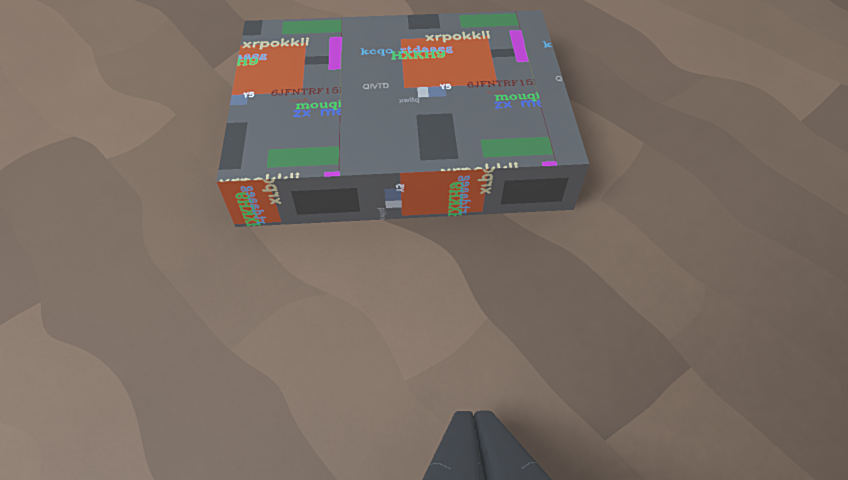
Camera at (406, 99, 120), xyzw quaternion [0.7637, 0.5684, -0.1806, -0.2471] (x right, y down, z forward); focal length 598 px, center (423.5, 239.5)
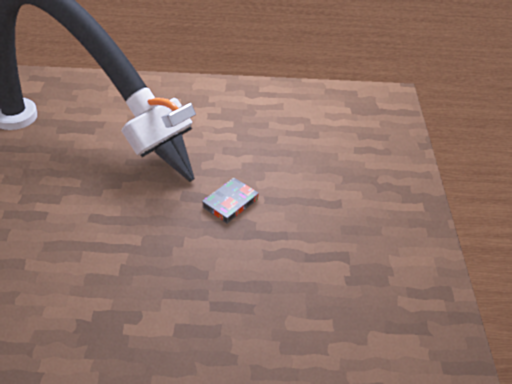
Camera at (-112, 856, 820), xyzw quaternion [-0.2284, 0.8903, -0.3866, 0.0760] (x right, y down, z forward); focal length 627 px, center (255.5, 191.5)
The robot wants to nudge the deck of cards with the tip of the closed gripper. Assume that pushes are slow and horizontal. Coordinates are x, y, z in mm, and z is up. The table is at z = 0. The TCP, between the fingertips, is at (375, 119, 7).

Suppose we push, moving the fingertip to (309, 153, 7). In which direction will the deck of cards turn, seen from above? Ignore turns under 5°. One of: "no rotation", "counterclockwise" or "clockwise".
counterclockwise

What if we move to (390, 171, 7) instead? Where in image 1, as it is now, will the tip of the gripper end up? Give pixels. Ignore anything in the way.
(761, 437)

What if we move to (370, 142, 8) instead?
(575, 379)

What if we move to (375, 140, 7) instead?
(575, 407)

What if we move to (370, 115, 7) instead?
(446, 421)
